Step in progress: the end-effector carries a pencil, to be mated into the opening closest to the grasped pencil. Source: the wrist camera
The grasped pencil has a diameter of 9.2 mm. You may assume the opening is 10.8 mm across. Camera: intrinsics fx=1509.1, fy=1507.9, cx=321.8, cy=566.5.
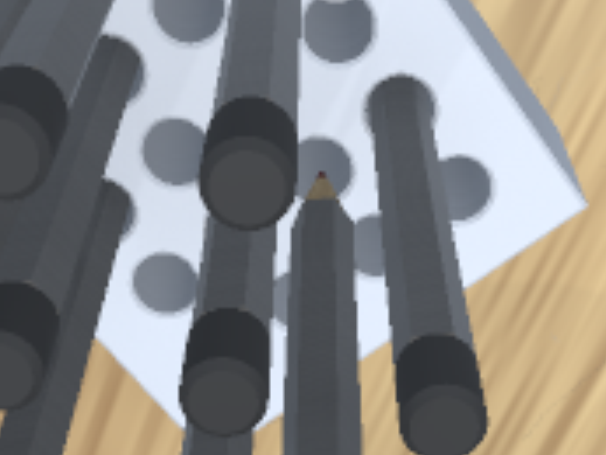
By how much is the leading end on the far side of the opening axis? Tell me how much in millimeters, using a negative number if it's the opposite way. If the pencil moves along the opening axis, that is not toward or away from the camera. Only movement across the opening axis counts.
-0.4
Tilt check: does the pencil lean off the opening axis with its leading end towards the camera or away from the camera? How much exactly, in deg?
0°
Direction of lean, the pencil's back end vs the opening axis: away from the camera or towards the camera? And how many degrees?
0°
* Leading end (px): (321, 173)
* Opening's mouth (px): (318, 172)
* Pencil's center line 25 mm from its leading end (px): (321, 236)
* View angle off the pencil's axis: 20°
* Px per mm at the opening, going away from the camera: 6.1
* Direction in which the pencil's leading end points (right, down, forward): [0.00, -0.57, 0.82]
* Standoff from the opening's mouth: 1.9 mm
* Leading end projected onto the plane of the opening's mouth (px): (321, 169)
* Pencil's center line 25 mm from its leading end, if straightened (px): (322, 236)
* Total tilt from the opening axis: 0°
